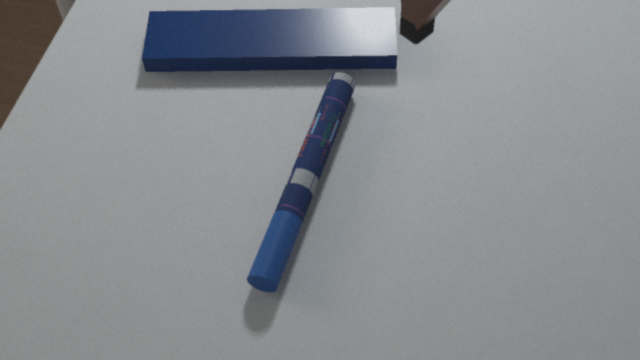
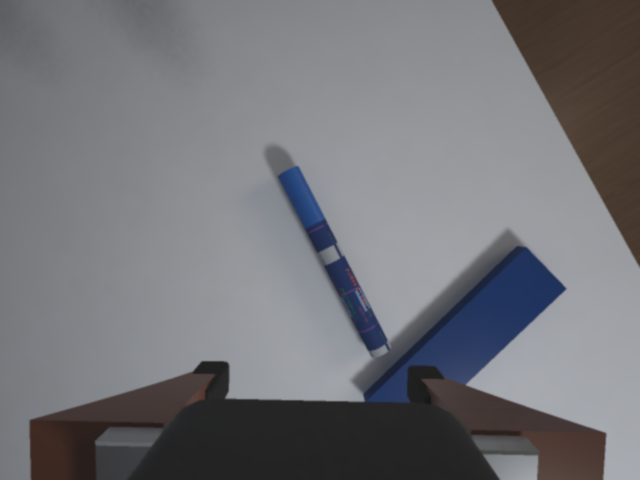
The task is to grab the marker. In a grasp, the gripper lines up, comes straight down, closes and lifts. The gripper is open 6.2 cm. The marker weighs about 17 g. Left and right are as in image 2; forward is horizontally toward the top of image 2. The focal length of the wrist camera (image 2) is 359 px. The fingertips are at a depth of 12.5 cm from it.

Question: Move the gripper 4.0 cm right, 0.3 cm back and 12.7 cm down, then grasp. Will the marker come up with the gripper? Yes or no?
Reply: Yes

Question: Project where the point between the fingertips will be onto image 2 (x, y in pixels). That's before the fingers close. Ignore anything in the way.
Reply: [376, 304]

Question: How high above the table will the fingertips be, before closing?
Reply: 0.5 cm

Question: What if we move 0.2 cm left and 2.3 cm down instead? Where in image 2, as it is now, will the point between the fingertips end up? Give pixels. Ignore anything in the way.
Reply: [313, 355]

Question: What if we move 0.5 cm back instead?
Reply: [318, 393]

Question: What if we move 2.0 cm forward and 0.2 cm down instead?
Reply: [318, 321]

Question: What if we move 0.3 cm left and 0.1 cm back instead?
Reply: [309, 381]

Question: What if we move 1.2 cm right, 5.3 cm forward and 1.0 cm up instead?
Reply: [355, 226]

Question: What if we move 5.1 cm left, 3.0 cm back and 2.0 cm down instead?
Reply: [194, 428]

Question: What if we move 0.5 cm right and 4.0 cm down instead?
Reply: [329, 340]

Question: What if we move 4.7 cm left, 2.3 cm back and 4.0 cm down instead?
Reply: [218, 388]
